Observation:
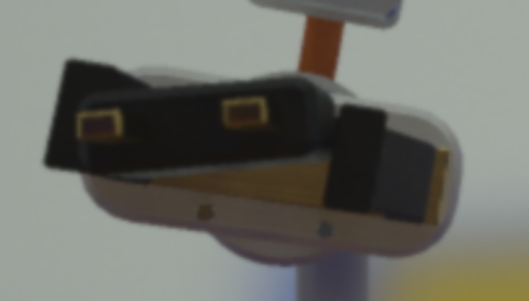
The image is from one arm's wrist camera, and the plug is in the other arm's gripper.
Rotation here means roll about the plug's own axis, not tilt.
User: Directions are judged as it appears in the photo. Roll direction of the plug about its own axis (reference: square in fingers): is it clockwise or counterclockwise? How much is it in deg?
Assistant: Counterclockwise, 14°

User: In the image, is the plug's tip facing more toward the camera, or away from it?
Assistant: Toward

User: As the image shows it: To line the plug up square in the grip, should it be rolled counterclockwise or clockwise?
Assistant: Clockwise
